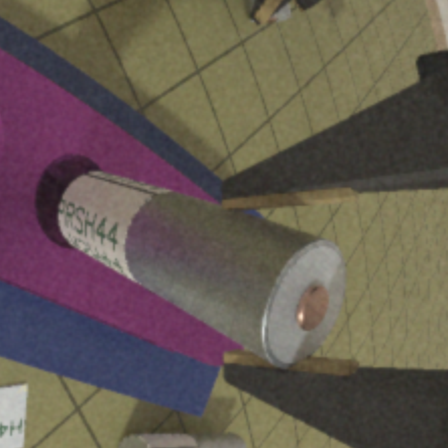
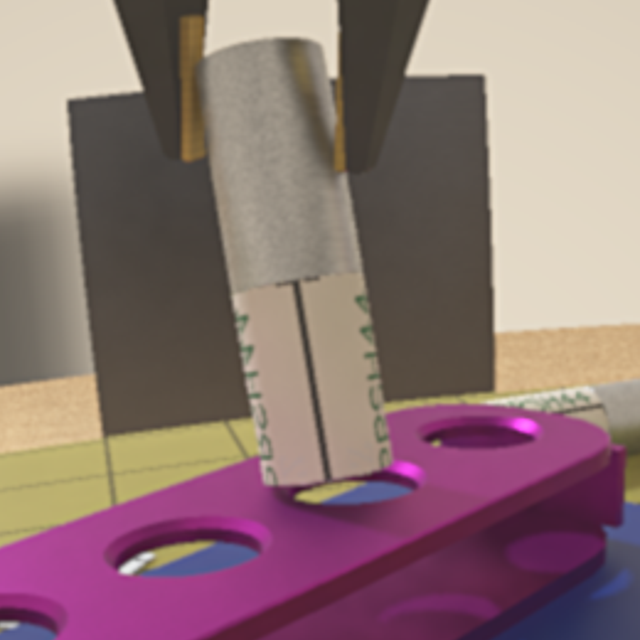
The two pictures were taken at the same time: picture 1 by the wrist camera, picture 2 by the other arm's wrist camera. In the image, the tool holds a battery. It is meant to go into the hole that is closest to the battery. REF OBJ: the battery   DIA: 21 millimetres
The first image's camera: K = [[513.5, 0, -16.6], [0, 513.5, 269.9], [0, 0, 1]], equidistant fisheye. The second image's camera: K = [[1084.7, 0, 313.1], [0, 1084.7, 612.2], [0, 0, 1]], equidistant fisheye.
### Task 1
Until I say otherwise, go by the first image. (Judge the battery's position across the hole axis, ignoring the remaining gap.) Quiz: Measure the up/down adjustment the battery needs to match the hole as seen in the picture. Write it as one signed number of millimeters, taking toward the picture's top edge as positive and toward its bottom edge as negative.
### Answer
+2.4 mm
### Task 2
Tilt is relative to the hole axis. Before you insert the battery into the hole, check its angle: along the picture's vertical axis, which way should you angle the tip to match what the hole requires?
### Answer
Down
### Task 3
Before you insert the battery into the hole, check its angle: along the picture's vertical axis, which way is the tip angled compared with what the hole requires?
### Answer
Up
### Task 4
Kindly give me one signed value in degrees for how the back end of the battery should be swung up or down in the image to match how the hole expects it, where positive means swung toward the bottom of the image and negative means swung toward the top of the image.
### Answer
-9.3°
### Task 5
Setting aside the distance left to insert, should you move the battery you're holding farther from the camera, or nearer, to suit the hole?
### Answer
Nearer
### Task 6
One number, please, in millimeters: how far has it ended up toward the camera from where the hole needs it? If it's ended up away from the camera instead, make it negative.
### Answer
-4.8 mm
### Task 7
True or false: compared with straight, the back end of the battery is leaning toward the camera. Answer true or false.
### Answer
true
